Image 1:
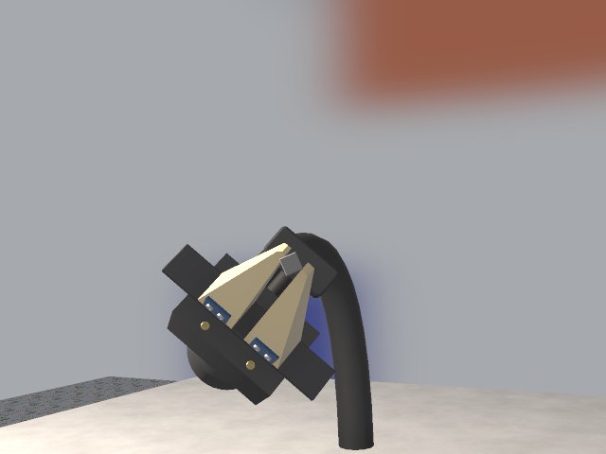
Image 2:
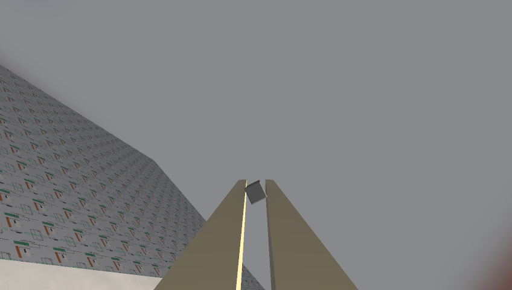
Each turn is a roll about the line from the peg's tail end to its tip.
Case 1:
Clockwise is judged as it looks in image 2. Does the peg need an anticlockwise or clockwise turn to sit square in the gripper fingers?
clockwise
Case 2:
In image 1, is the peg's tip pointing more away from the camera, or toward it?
toward
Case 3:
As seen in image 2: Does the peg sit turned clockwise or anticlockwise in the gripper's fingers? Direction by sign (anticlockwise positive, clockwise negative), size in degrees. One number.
26
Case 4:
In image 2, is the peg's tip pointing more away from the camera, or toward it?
away
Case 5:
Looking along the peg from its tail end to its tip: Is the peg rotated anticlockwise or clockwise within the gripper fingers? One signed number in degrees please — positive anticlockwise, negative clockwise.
26
